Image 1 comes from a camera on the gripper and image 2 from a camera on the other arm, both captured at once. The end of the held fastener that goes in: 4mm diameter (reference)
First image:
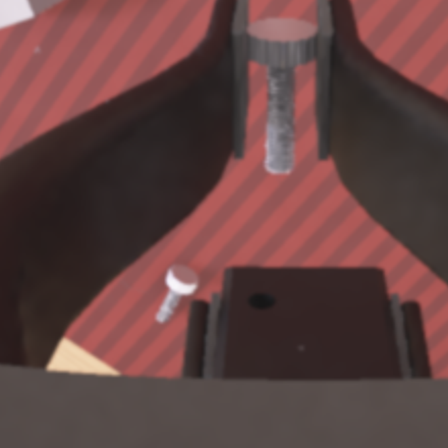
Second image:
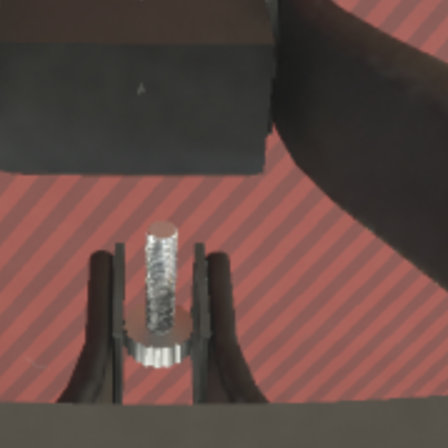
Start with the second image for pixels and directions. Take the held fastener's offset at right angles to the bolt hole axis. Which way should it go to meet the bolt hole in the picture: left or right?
Right
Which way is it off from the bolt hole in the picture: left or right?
Left
